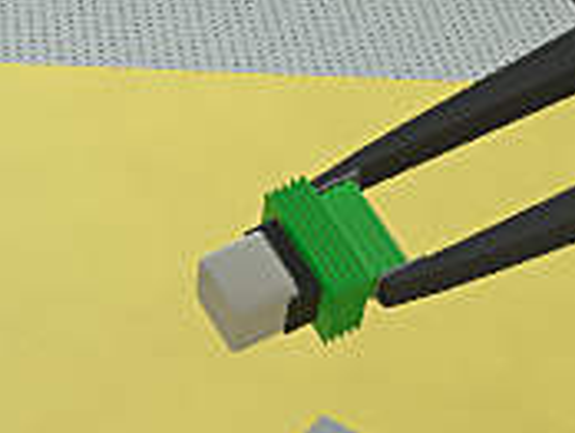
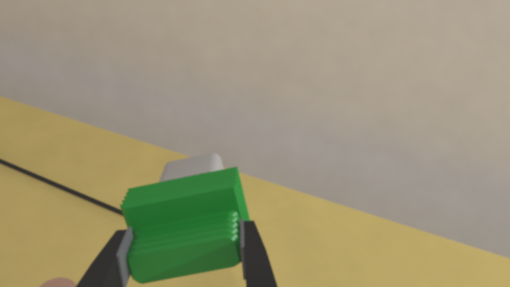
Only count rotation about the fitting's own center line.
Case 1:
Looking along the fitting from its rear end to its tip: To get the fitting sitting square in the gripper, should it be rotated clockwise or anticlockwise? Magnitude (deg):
clockwise, 8°

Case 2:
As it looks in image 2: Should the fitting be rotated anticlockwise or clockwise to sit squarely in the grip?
clockwise

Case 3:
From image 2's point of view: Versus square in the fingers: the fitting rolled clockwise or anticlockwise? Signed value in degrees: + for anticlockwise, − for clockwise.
+8
